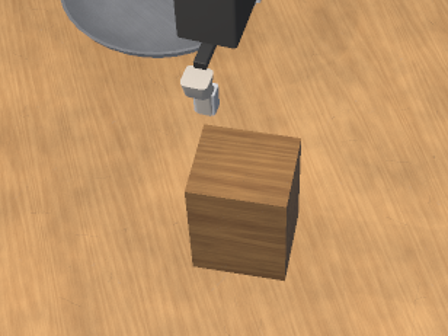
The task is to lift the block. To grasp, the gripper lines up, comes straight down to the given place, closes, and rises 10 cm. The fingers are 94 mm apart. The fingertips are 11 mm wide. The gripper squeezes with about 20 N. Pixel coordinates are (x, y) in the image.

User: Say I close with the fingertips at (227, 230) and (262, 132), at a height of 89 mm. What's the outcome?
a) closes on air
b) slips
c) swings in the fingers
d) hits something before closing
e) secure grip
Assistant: e
